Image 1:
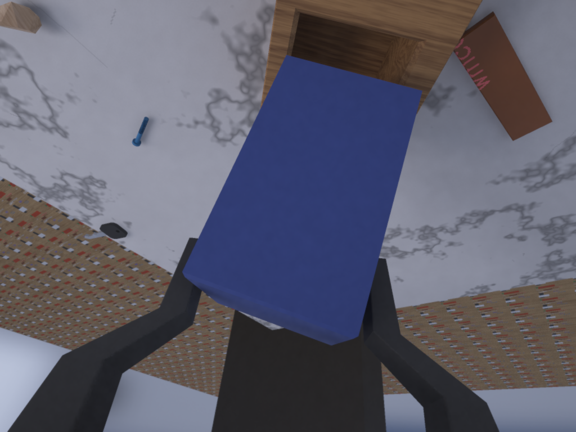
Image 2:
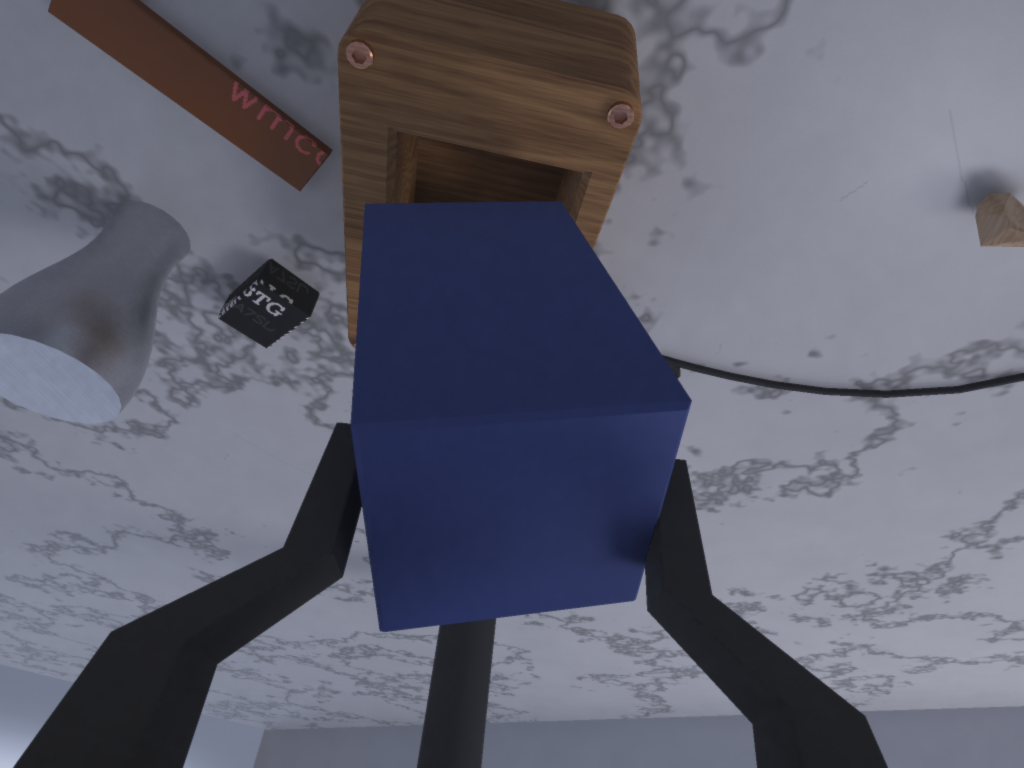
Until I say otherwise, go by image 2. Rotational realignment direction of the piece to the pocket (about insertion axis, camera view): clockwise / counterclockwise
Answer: clockwise
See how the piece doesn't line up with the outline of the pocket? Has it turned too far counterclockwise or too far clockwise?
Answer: counterclockwise
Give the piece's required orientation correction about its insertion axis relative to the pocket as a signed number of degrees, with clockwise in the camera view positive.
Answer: 7.3°
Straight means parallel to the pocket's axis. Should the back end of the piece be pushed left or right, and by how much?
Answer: Left, 11.2°
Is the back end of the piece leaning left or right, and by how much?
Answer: Right, 11.2°
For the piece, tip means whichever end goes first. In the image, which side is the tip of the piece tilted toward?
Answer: Left
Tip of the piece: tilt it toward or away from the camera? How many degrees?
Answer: Toward, 17.9°
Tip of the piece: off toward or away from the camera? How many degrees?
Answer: Away, 17.9°
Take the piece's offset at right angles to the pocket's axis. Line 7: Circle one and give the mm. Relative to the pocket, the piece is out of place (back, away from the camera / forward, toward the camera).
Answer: Back, away from the camera, 0.7 mm
